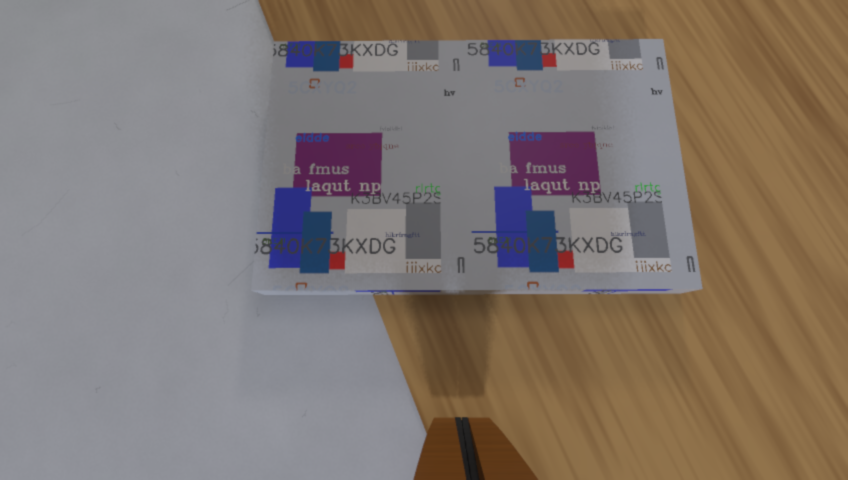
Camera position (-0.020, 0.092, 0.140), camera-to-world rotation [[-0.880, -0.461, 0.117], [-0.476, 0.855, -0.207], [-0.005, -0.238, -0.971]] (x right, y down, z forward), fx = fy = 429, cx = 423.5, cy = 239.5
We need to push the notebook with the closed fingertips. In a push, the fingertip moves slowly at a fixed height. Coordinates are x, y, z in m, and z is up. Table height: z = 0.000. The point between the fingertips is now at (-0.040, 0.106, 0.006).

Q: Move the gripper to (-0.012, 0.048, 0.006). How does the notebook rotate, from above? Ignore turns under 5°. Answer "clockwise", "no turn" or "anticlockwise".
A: no turn
